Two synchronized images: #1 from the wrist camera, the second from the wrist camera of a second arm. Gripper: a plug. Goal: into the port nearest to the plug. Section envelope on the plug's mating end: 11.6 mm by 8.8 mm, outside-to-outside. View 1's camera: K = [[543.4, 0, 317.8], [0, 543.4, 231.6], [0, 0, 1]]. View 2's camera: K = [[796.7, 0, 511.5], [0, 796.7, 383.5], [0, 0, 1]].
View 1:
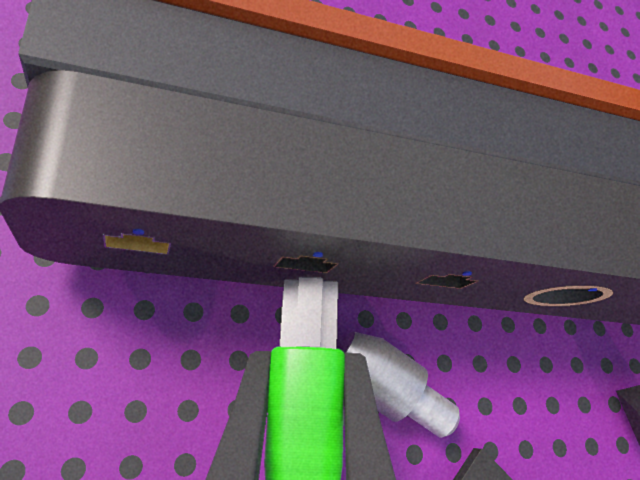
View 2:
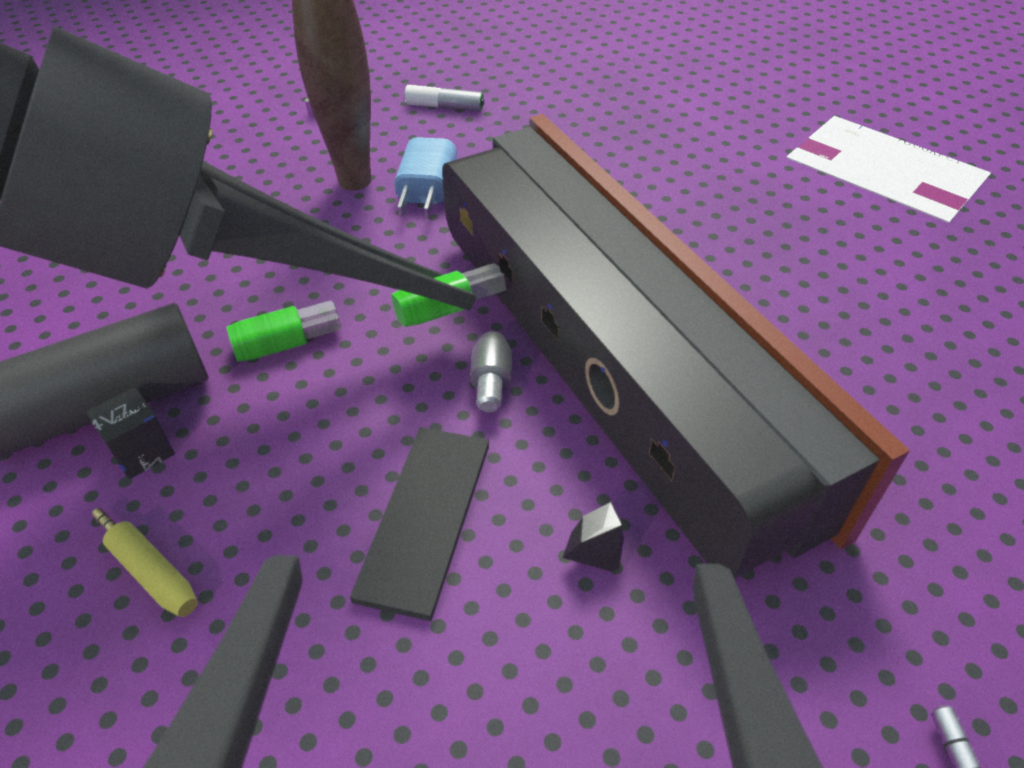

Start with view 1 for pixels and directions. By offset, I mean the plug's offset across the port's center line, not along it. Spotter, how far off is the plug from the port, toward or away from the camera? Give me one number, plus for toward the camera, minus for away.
-2.0 mm
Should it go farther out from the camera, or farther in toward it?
Farther in toward the camera, 2.0 mm.
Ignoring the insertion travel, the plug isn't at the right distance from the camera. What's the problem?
It's too far from the camera.
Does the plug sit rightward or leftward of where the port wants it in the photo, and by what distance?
Rightward, 1.4 mm
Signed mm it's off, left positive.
-1.4 mm
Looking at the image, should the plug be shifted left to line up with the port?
Yes
